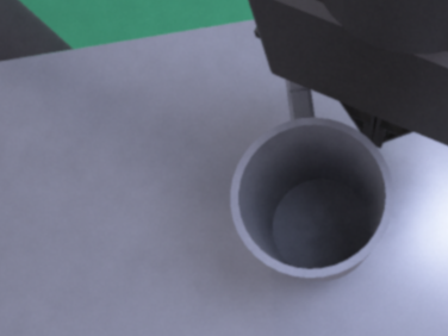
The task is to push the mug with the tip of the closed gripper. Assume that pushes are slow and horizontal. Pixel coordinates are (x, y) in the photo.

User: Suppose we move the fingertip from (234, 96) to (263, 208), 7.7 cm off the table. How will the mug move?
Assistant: It slides, and turns counterclockwise by about 40° (seen from above).

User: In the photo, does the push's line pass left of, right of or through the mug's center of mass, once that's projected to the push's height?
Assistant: Left of it

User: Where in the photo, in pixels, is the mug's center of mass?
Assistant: (316, 204)

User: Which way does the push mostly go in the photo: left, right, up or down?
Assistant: down
